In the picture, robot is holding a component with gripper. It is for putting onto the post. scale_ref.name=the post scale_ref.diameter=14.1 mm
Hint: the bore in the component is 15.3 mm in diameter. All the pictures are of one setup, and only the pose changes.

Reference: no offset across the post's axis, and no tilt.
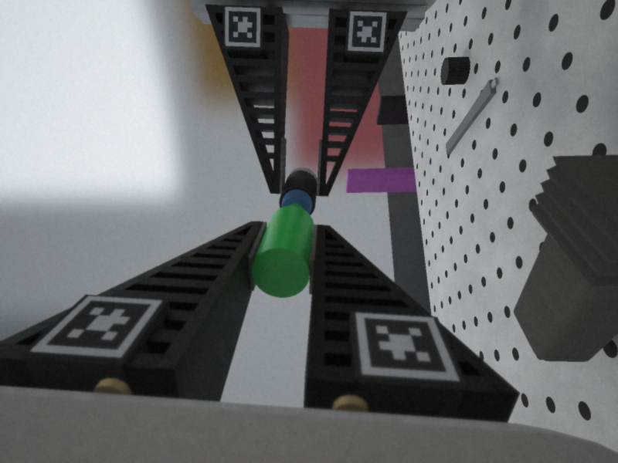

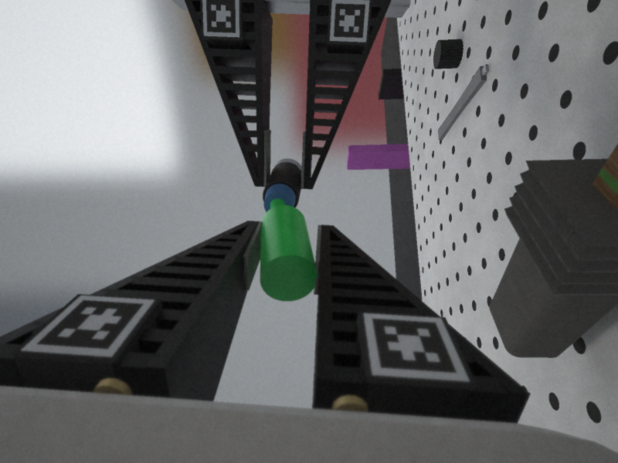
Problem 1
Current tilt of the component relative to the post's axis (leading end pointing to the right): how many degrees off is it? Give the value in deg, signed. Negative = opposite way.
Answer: -9.2

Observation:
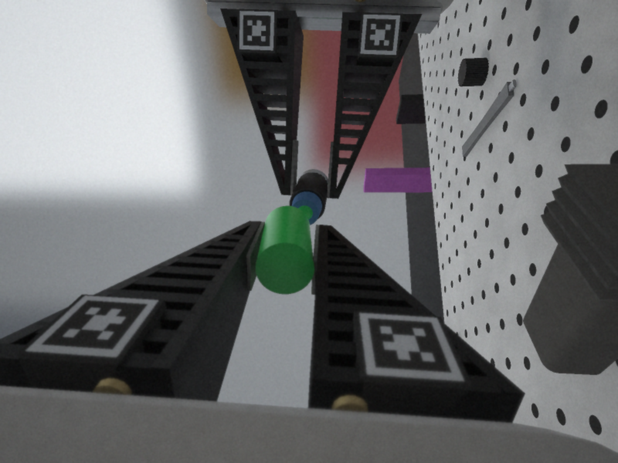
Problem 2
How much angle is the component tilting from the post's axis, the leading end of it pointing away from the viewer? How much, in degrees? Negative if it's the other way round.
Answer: 5.5
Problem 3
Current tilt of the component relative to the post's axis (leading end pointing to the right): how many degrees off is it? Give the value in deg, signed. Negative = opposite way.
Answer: -6.8

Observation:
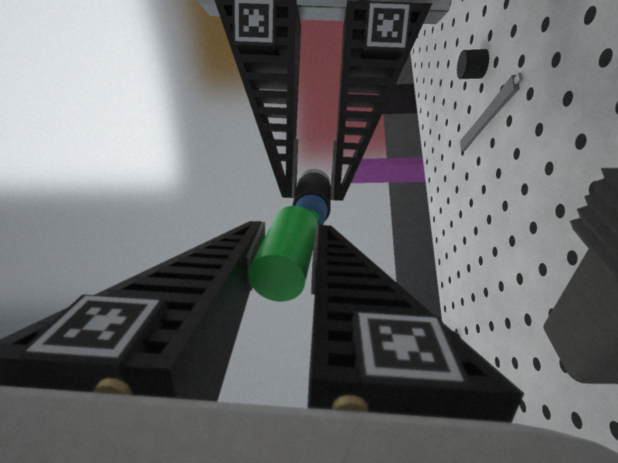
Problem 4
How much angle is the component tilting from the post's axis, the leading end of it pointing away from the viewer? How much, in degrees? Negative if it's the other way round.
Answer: -2.9
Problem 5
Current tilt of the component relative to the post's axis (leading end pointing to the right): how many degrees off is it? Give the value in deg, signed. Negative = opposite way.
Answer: 4.2

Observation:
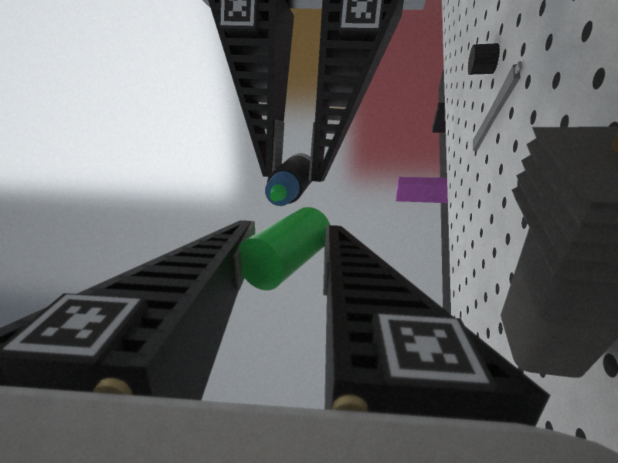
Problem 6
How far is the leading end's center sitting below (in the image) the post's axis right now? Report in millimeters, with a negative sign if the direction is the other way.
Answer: 10
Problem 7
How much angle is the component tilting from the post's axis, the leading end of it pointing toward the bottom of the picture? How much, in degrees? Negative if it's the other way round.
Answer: 1.9
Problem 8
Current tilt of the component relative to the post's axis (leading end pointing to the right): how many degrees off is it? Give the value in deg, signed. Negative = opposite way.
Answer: 15.9

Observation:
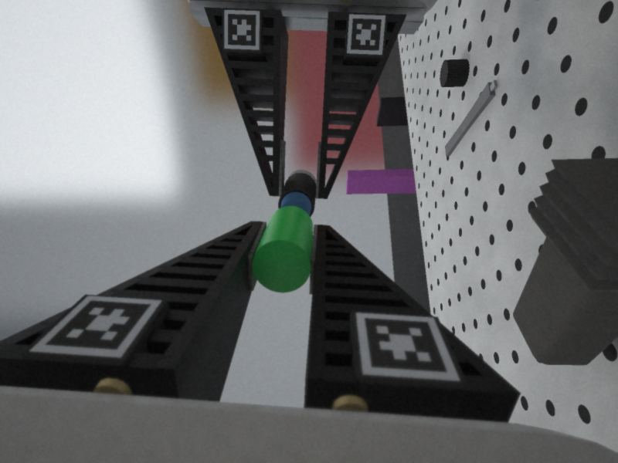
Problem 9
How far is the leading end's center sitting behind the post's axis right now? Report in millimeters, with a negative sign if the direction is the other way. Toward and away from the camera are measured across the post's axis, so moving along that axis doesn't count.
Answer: 0
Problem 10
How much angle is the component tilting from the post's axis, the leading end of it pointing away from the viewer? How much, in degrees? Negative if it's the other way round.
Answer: 4.3
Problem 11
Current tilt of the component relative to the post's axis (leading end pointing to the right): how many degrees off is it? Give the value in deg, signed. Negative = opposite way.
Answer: -0.1

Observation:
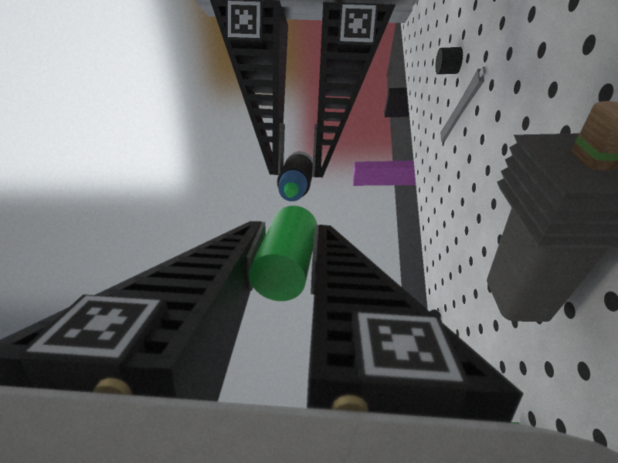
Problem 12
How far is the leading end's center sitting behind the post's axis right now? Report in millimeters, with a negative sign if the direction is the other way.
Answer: 1
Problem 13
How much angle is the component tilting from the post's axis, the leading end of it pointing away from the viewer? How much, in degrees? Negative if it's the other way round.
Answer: -3.1
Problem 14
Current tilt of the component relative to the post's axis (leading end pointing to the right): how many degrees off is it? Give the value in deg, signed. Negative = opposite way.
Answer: 1.9

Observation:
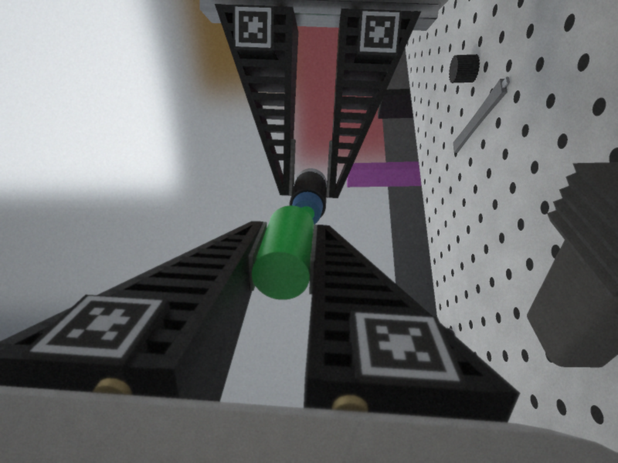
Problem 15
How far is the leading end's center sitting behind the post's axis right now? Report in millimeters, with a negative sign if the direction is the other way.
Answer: 0
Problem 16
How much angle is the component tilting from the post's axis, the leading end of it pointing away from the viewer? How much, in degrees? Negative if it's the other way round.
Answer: -1.1
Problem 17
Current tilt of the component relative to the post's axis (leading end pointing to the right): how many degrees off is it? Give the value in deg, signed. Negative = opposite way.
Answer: -0.2
